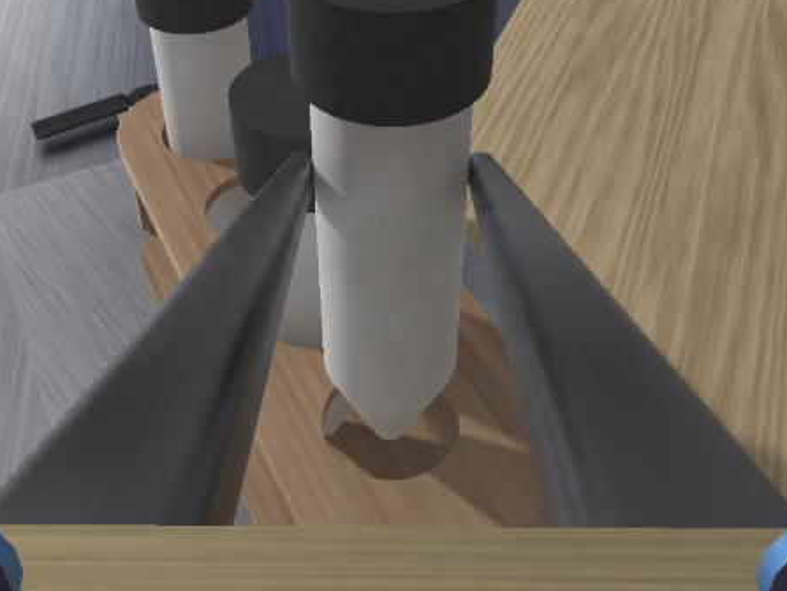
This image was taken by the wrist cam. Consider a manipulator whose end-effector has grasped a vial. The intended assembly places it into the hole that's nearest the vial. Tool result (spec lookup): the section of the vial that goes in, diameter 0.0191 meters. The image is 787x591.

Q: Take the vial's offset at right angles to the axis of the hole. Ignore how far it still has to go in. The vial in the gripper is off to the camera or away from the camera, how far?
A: To the camera, 1.7 mm.
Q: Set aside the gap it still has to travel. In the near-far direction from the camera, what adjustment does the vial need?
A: Move it farther from the camera.
